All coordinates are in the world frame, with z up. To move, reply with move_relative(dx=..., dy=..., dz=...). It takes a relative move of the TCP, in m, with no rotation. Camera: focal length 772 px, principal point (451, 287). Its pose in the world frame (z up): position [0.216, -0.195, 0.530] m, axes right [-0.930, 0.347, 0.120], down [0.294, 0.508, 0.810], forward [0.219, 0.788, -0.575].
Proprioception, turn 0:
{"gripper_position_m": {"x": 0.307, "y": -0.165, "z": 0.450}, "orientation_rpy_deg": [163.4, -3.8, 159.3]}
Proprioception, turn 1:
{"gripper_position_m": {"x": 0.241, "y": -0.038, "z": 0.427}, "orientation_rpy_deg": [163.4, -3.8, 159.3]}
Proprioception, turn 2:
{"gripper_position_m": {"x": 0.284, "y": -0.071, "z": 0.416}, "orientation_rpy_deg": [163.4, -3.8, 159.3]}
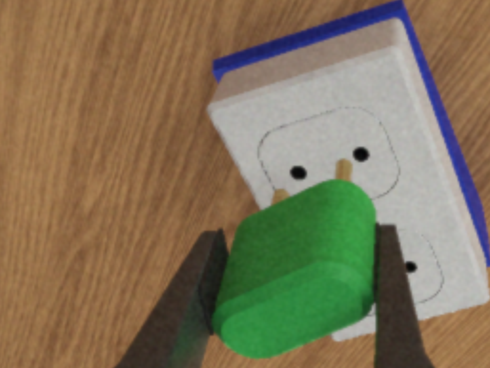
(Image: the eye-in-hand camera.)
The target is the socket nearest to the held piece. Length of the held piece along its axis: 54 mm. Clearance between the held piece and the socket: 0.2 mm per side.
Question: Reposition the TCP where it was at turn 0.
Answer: move_relative(dx=0.023, dy=-0.094, dz=0.034)
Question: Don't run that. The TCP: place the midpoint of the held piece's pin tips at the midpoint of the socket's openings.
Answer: move_relative(dx=0.001, dy=0.011, dz=-0.016)
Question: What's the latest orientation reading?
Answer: [163.4, -3.8, 159.3]
